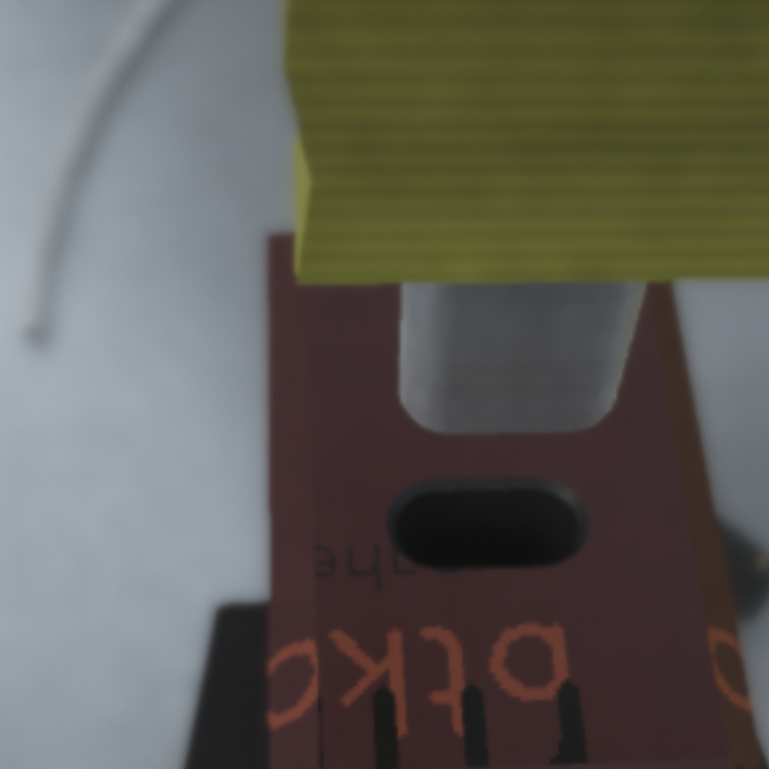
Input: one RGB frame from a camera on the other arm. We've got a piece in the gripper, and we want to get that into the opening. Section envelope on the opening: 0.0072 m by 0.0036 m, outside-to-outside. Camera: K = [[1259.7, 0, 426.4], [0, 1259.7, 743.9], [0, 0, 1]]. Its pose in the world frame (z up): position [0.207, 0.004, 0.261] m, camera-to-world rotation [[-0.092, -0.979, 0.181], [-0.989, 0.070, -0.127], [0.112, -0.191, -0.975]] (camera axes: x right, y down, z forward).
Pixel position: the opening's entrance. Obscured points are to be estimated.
(488, 522)

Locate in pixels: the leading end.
(506, 397)

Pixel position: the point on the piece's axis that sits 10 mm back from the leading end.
(552, 97)

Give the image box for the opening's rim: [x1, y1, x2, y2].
[395, 483, 580, 563]

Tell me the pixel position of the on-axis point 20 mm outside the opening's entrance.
(556, 45)

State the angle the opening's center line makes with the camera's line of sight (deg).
35.3°

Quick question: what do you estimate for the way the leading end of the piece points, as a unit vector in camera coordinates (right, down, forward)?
[-0.05, 0.42, 0.91]

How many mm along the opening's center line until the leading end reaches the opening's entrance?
11.2 mm

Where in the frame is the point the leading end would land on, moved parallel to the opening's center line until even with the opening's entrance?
(477, 597)

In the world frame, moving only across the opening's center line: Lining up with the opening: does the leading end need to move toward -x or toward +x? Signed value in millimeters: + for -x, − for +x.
-3.2

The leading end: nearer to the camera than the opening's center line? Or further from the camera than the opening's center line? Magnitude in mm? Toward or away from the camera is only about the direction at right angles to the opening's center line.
nearer, 3.4 mm

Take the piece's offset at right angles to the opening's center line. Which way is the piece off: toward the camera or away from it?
Toward the camera, 3.4 mm.

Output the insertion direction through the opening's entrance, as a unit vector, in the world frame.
[-0.25, -0.05, -0.97]

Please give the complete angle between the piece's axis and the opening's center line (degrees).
0.4°
